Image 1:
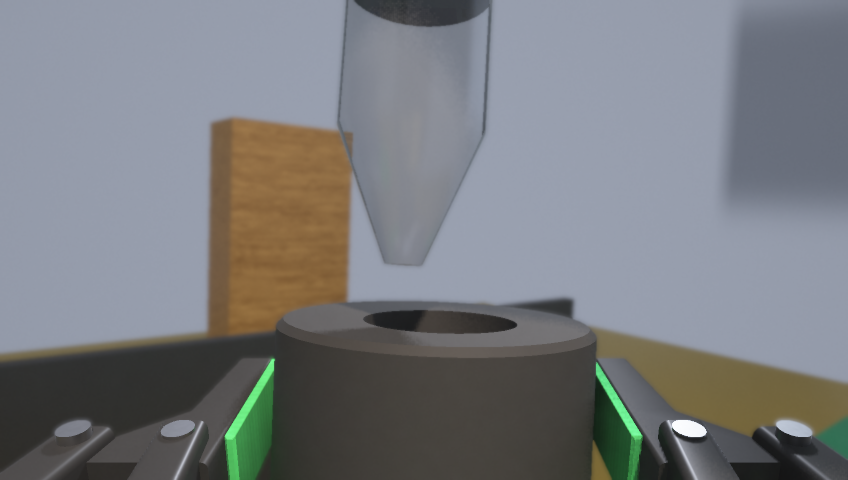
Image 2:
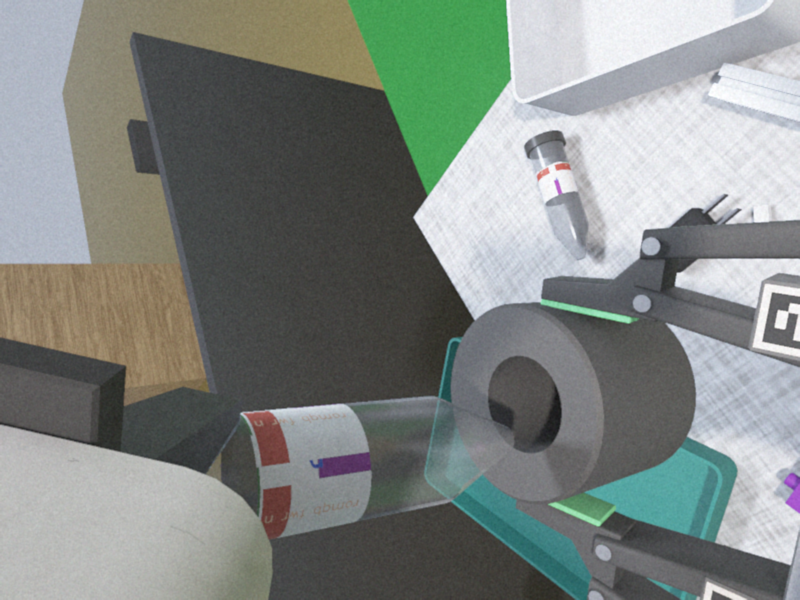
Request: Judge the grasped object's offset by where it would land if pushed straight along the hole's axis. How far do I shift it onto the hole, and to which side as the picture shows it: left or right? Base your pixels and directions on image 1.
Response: 7 mm to the right
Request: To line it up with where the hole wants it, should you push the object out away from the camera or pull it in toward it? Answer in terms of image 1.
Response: Push out
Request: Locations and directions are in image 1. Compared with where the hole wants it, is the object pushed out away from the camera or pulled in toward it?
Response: Pulled in
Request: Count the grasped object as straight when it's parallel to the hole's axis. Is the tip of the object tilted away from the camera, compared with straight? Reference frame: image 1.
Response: No
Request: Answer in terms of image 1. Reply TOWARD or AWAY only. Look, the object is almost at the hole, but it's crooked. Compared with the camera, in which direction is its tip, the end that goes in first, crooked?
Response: TOWARD
